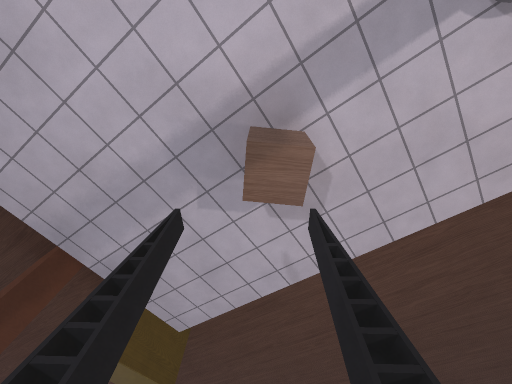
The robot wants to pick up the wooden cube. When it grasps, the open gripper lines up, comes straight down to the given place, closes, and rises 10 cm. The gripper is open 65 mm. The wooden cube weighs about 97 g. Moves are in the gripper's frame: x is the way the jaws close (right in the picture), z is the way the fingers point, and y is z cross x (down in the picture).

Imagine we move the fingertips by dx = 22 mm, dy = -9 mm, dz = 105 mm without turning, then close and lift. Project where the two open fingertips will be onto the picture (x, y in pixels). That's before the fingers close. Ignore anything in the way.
(241, 144) and (313, 143)

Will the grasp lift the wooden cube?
Yes

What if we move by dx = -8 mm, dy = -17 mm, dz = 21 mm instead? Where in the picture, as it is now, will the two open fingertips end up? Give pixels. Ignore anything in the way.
(174, 173) and (289, 172)

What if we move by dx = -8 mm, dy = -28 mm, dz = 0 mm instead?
(154, 168) and (297, 166)
